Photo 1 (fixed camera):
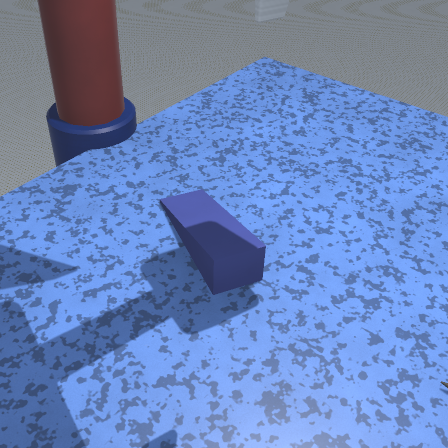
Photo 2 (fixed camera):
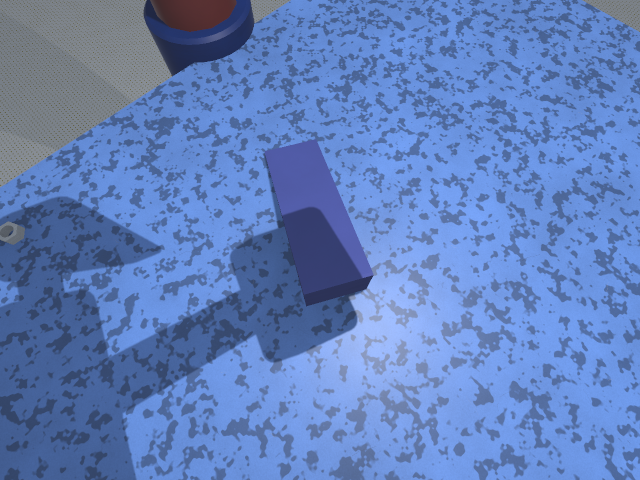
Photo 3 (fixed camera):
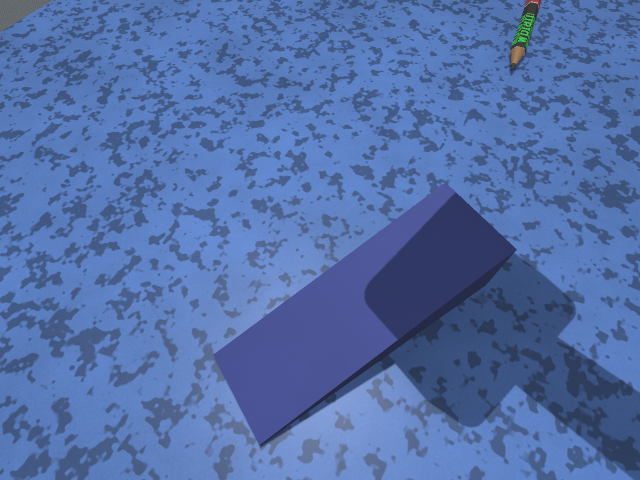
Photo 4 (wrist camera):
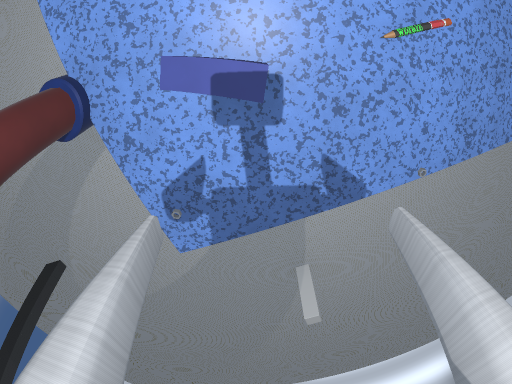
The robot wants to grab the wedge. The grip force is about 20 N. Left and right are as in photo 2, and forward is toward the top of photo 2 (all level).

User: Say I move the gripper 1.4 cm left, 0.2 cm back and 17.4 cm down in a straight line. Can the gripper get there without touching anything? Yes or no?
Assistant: Yes
